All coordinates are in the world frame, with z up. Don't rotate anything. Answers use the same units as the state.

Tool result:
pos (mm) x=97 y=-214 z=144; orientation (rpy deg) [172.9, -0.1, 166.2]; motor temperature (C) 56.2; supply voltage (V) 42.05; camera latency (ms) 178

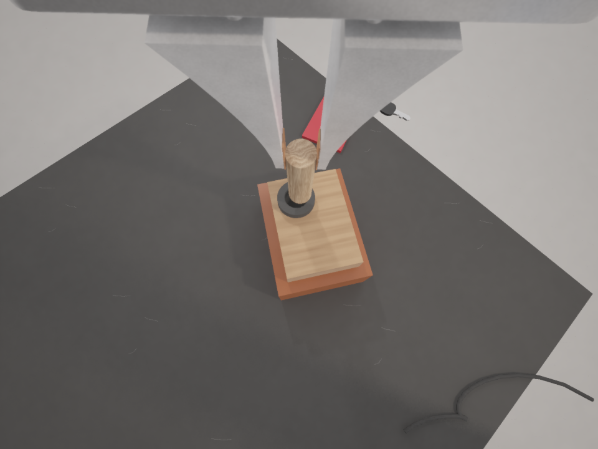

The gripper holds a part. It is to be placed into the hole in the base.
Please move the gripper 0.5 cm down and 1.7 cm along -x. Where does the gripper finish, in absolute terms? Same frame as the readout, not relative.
x=80 y=-214 z=139
